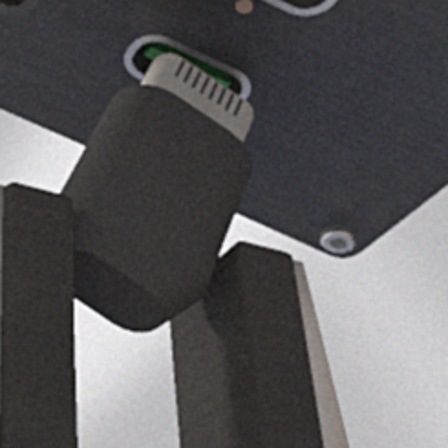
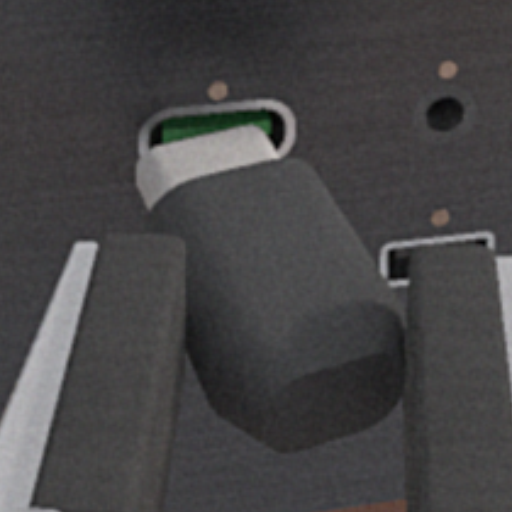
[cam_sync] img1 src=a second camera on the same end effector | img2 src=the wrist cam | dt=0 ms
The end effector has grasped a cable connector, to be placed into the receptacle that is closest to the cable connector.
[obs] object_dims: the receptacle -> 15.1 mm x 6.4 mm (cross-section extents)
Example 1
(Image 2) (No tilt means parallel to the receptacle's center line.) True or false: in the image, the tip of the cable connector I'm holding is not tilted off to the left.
False
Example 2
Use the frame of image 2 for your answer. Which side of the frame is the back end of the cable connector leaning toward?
Right
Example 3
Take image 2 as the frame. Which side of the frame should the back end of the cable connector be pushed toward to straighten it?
Left
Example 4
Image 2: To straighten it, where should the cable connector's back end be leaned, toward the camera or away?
It should be leaned toward the camera.
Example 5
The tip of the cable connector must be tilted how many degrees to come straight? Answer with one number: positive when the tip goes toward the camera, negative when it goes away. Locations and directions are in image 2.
-2°
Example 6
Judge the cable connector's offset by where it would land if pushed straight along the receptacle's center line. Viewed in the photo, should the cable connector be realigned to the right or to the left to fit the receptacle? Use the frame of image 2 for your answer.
Right
